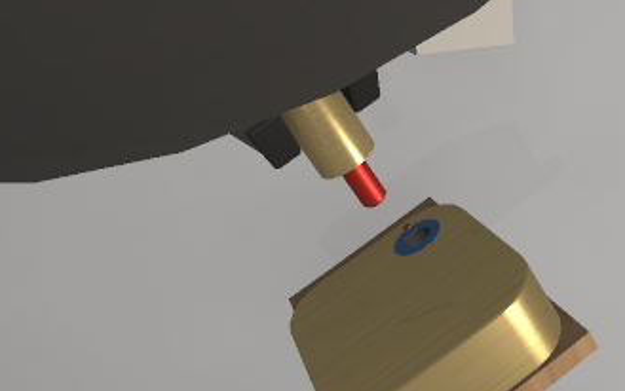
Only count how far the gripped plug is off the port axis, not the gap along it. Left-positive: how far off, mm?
3 mm
